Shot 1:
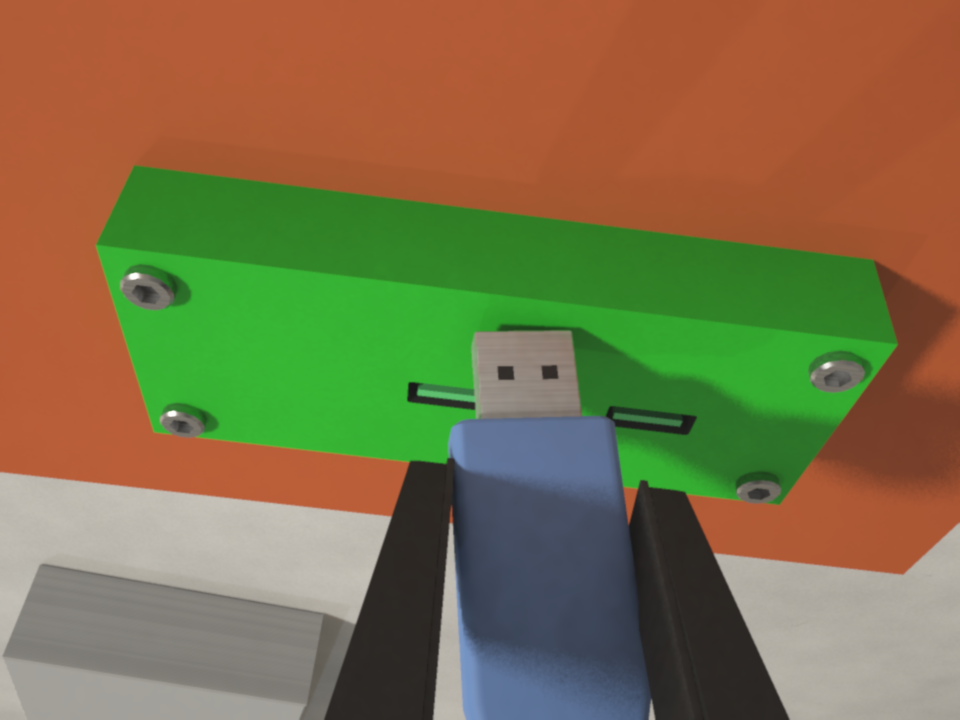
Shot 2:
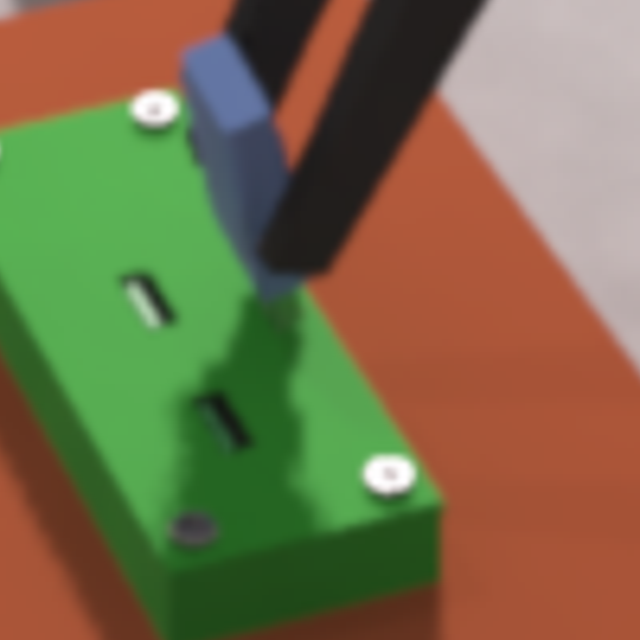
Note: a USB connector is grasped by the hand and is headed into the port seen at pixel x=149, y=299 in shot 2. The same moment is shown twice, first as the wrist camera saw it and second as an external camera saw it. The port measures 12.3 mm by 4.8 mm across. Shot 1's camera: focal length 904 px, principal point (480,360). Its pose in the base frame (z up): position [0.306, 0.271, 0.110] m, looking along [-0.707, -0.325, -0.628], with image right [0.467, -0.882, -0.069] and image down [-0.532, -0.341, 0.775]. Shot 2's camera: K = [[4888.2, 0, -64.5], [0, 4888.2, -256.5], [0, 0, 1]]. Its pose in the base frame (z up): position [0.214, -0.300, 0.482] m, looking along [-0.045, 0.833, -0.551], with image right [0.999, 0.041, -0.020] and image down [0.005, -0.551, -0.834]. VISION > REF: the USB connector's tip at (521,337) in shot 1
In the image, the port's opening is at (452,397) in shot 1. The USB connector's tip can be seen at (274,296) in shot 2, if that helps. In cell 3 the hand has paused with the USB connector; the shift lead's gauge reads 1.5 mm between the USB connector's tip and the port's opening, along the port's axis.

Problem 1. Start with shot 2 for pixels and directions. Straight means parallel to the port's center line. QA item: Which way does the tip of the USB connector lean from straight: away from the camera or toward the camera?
The tip leans 14° away from the camera.

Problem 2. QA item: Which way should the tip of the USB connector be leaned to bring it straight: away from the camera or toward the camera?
The tip should be leaned 14° toward the camera.

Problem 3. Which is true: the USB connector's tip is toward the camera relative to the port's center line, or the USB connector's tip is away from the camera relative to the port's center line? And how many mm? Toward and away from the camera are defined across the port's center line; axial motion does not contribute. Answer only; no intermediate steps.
0.7 mm toward

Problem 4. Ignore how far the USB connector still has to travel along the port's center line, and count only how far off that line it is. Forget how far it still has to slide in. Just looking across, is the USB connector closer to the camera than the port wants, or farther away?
closer

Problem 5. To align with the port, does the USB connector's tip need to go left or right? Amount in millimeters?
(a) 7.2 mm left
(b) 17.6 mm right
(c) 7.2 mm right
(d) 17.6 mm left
d

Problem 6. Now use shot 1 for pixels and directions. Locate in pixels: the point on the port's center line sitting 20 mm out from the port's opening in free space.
(437,526)

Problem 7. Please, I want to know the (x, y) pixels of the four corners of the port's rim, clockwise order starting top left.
(408,381), (498,392), (494,412), (406,402)

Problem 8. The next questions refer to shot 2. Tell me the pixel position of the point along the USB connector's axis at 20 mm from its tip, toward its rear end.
(254,210)

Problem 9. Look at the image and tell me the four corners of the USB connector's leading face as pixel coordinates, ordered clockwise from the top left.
(242,272), (271,260), (306,321), (276,333)

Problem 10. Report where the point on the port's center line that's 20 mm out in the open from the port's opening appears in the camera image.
(149,188)

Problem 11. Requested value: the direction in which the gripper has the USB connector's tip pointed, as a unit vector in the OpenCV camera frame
[0.18, 0.67, 0.72]

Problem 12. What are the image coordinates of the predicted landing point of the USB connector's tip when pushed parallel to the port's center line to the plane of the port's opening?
(274,305)

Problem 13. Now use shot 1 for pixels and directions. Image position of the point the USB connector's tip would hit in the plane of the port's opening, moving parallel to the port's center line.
(521,328)

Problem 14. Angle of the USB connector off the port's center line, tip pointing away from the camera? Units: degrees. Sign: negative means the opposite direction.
-14

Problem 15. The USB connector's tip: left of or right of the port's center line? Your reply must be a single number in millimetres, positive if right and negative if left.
+8.3
